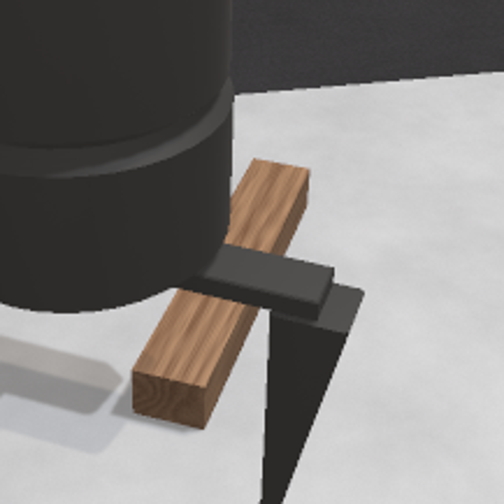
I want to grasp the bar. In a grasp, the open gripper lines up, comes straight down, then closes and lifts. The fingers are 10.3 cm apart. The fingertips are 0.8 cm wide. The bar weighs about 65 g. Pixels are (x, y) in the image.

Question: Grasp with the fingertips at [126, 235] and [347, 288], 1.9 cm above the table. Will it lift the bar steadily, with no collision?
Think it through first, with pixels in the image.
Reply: Way in: clear.
The fingers overlap it by 0.4 cm from their tips.
Width at the pads: 2.9 cm
Once gripped, the pads press on it head-on.
Weight: about 65 g
Center of mass: [232, 276], 0.1 cm horizontally from the middle of where it's gripped
The pads can hold that.
Answer: Yes.
